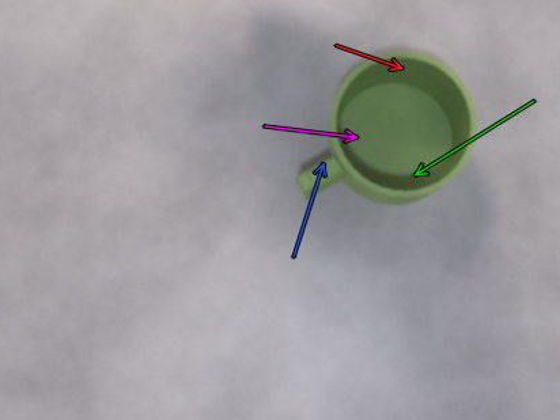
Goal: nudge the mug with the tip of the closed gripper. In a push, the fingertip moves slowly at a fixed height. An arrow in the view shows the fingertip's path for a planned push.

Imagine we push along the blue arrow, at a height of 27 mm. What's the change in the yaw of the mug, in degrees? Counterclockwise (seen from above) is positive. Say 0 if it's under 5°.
-25

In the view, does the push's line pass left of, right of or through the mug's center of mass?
Left of it

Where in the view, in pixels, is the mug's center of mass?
[389, 139]

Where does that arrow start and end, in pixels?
From [293, 256] to [323, 164]
